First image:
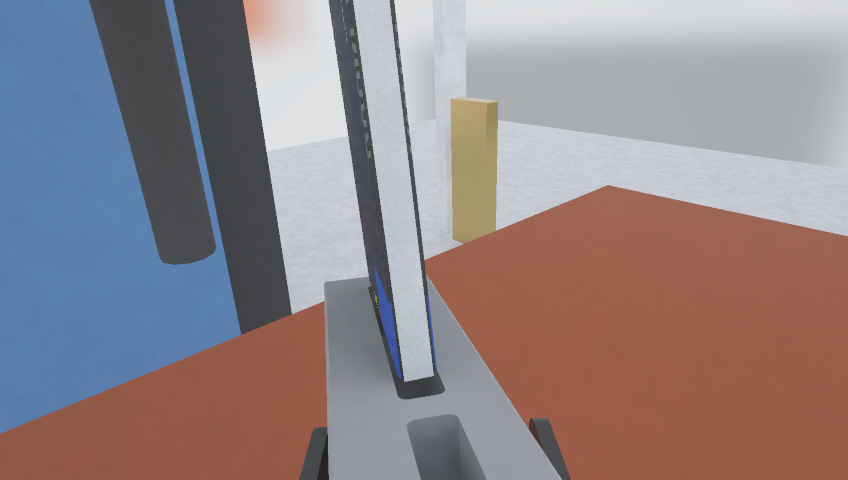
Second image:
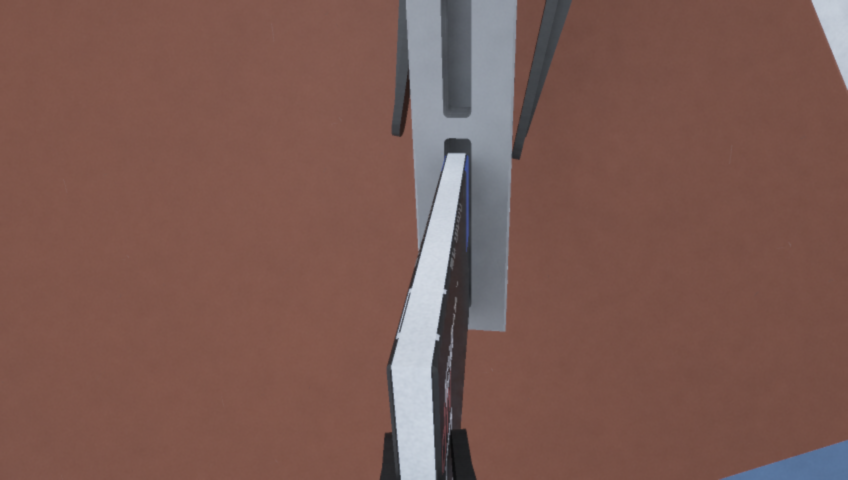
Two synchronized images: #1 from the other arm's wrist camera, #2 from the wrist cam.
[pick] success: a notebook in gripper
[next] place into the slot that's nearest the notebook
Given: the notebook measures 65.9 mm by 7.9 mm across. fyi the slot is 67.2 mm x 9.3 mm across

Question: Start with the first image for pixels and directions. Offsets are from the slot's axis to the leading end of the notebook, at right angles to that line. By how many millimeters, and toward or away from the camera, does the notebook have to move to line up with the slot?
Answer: 4 mm toward the camera.
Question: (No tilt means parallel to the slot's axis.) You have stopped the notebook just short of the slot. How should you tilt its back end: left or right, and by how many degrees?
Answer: Right, 3°
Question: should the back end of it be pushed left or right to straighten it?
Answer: right
